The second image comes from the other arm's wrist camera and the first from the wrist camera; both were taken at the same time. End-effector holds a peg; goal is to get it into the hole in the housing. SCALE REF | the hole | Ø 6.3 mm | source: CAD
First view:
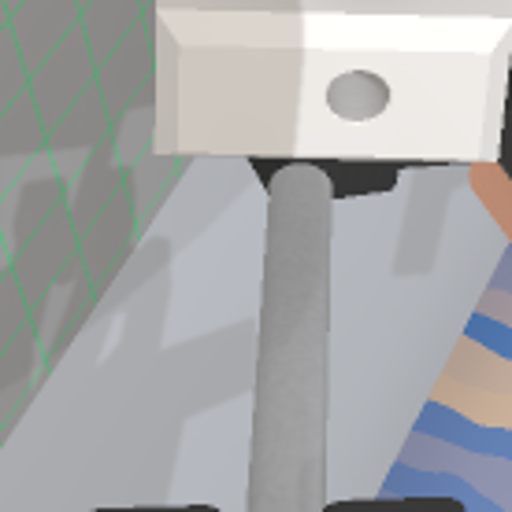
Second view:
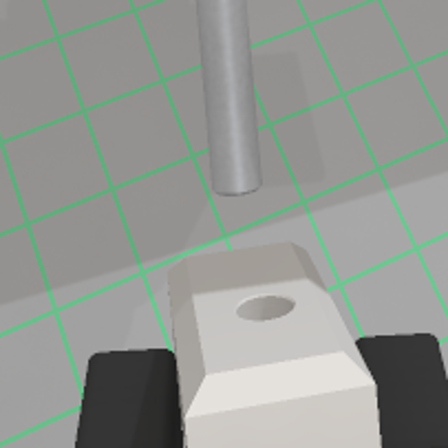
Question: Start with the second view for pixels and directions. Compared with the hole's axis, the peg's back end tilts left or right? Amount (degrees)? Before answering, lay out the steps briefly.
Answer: Leading end at [237, 189]
10 mm back along its center line: [230, 103]
If it were straight, that would be at [229, 104]
The difference has a component of 0.6 px right
At about 8.67 px/mm, that's 0.6 / 8.67 = 0.1 mm
Its back end leans asin(0.1 / 10) = 1° that way, so its leading end points left
Final answer: Right, 1°

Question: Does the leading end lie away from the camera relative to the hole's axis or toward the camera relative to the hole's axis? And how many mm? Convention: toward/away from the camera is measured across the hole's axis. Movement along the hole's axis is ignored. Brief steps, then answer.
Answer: The second view: leading end at [237, 189], hole at [264, 306]
The first view: leading end at [300, 185], hole at [358, 97]
Let g be the gap along the axis, d the offset away from the second view's camera, and s the offset to the right in the second view
s ≈ -1.8 mm
In the second view it looks 12.8 mm out along the axis: 0.91 g + 0.41 d = 12.8
In the first view it looks -6.0 mm across the axis (right is positive): -0.98 d + 0.21 s = -6.0
Solving: g = 11.5 mm, d = 5.7 mm
Final answer: Away, 5.7 mm
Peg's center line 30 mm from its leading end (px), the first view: [288, 447]
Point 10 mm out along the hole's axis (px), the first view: [363, 165]
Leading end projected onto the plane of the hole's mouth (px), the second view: [246, 287]
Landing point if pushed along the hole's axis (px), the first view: [298, 106]
